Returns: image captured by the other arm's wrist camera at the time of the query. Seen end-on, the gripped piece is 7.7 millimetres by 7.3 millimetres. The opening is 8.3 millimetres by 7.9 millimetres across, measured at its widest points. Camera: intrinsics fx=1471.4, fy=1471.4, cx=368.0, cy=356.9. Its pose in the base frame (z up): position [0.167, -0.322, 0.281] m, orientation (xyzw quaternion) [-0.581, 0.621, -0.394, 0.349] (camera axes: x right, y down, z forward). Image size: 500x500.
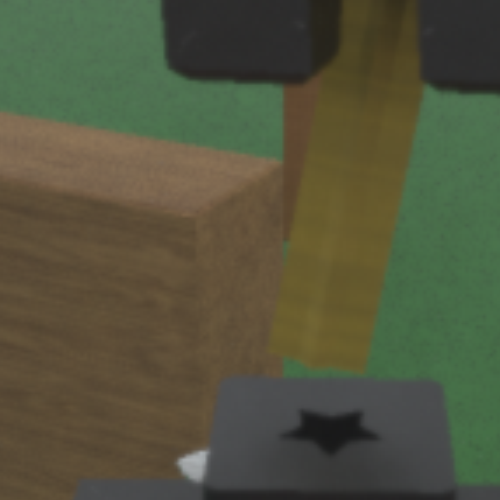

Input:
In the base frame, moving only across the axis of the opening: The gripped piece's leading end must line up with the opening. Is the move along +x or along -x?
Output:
-x

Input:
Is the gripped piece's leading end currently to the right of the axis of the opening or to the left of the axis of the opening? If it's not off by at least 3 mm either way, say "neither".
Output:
neither

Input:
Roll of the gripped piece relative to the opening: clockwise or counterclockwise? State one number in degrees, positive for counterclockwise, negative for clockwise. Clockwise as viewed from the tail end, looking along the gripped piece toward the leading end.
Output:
-9

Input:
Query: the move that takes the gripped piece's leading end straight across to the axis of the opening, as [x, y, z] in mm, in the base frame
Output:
[-3.8, -0.9, 0.1]

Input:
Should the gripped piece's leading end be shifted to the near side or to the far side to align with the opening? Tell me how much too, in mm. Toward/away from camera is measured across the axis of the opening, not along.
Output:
near side, 3.7 mm

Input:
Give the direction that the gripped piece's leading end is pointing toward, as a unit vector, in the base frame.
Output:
[-0.26, 0.20, -0.94]

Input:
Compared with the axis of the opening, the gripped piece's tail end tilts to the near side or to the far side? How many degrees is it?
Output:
far side, 14°

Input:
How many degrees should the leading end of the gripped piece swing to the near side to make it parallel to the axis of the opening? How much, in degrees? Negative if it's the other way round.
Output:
-14
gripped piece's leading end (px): (317, 360)
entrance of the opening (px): (331, 430)
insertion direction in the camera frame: [-0.03, 0.91, 0.42]
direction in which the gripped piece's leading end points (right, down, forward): [-0.20, 0.96, 0.17]
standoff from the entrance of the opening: 4.2 mm
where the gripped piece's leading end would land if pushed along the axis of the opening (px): (317, 408)
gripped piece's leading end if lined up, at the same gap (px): (331, 381)
